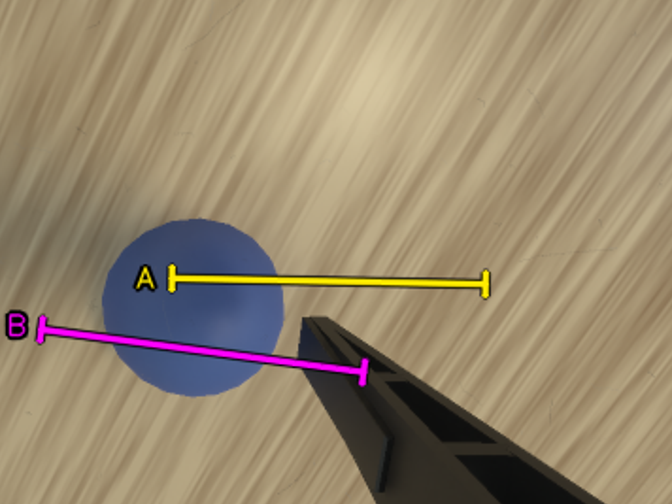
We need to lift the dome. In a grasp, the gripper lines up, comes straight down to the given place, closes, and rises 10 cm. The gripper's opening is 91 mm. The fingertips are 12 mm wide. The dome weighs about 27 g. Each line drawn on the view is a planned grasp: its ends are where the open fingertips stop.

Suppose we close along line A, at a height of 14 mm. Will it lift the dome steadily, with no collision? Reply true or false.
false
